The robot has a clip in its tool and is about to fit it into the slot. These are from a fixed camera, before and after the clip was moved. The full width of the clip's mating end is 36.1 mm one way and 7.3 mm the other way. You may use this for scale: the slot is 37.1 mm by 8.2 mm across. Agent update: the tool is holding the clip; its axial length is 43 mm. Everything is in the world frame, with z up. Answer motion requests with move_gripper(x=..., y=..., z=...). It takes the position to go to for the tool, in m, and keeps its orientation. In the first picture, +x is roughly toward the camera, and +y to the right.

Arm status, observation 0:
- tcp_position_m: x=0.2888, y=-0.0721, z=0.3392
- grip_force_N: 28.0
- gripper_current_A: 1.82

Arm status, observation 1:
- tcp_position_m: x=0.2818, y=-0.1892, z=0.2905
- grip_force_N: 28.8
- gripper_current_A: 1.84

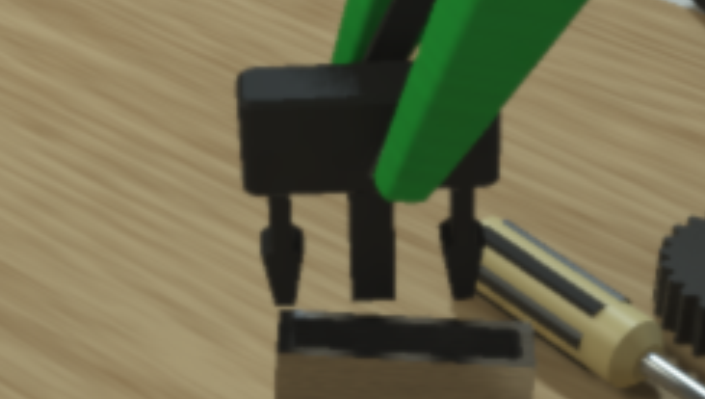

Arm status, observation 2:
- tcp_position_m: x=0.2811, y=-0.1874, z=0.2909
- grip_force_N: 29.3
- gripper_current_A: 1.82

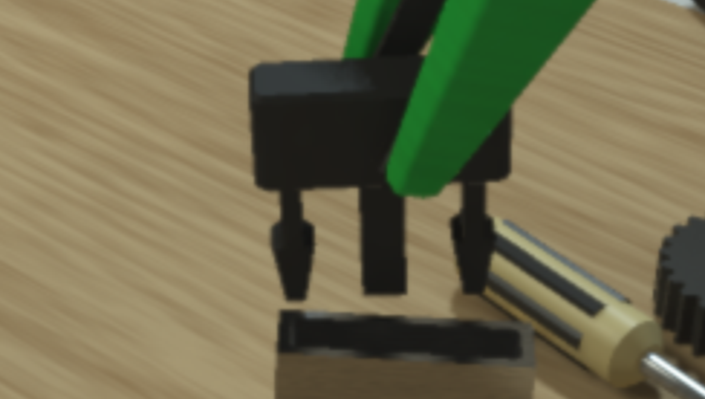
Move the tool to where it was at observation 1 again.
move_gripper(x=0.2818, y=-0.1892, z=0.2905)

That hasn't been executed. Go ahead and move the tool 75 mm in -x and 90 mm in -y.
move_gripper(x=0.2061, y=-0.2774, z=0.2909)

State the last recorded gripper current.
1.82 A
